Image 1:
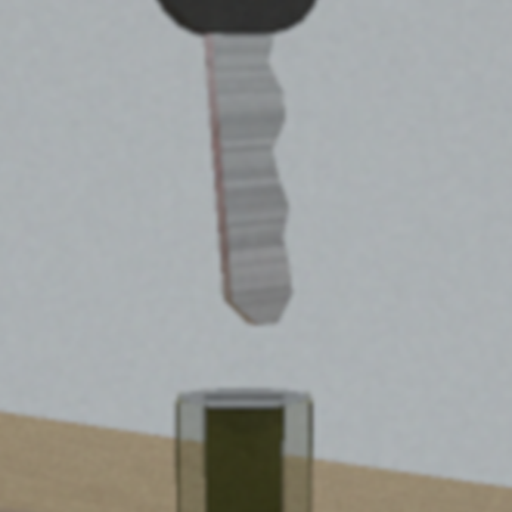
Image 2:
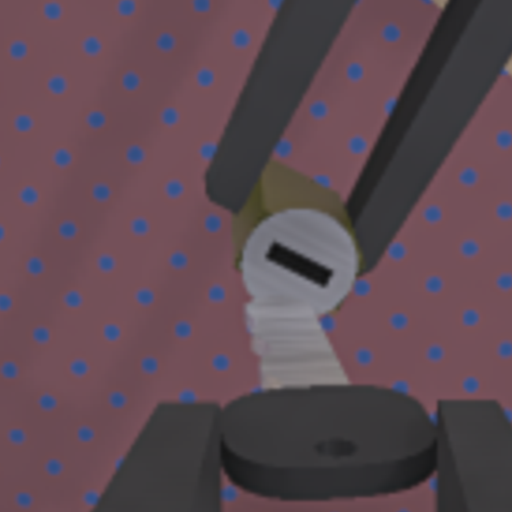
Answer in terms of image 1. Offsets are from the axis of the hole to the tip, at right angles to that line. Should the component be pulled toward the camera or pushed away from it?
pulled
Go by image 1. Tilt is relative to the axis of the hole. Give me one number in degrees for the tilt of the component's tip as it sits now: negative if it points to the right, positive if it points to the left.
-4.2°
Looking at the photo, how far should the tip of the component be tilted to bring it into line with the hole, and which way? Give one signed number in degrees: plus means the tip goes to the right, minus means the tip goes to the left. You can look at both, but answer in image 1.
-4.2°
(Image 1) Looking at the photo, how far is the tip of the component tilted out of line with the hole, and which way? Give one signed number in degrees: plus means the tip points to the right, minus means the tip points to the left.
4.2°
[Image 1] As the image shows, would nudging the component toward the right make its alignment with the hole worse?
Yes
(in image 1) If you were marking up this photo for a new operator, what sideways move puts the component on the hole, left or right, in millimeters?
Left, 2.1 mm
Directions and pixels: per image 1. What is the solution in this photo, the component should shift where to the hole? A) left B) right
A
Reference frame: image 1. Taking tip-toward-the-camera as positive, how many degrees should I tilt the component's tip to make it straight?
2.4 degrees
